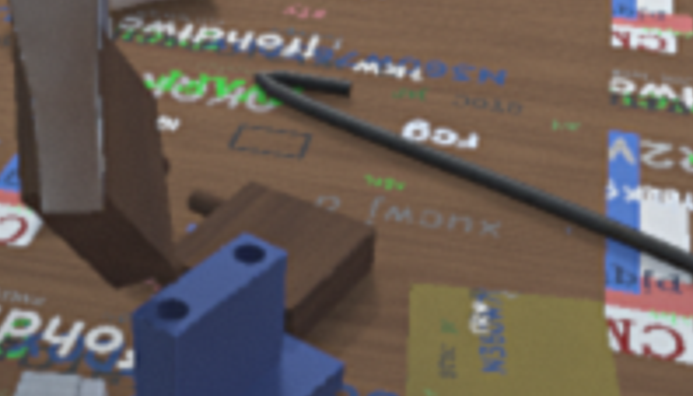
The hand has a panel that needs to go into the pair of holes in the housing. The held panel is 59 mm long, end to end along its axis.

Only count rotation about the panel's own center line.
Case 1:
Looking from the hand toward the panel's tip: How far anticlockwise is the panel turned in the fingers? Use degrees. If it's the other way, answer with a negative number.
-6
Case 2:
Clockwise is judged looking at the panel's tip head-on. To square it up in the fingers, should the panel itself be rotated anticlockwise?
no
